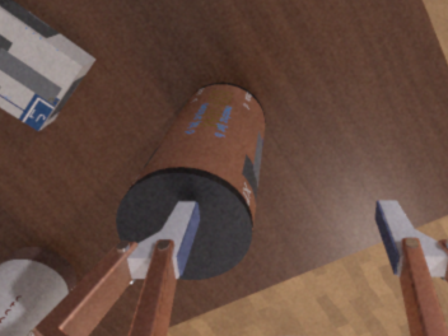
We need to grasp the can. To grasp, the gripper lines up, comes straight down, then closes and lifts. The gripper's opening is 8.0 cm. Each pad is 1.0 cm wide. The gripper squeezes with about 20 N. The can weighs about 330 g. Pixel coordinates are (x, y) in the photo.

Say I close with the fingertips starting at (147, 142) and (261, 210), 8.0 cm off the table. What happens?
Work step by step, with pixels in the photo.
Way in: clear.
The fingers overlap it by 4.2 cm from their tips.
Width at the pads: 6.5 cm
Once gripped, the pads press on it head-on.
Weight: about 330 g
Center of mass: (209, 161), 0.2 cm horizontally from the middle of where it's gripped
The pads can hold that.
Answer: It's held firmly, and lifts cleanly.
